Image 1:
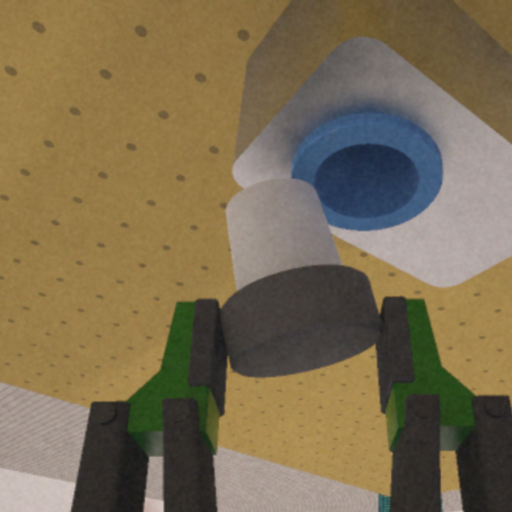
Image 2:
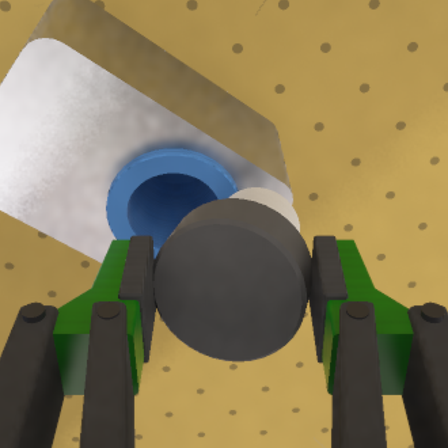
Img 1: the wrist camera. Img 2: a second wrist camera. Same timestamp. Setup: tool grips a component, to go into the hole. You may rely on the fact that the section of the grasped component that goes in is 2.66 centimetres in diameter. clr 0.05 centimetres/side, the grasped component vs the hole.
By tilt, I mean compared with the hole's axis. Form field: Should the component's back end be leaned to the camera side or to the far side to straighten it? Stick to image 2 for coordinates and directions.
The back end should be leaned 12.3° to the far side.

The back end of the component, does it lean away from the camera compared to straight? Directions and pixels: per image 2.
No

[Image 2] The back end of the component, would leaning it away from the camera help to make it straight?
Yes

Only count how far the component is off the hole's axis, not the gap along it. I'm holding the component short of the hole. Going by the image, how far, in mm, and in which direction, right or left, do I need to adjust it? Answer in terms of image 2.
24.3 mm, left

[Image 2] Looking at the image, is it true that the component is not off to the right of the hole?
No

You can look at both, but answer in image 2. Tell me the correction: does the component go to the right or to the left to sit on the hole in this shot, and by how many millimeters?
To the left, 24.3 millimeters

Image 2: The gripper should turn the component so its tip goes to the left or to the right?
So the tip goes to the left.

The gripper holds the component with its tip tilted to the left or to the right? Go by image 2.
The tip is tilted to the right.
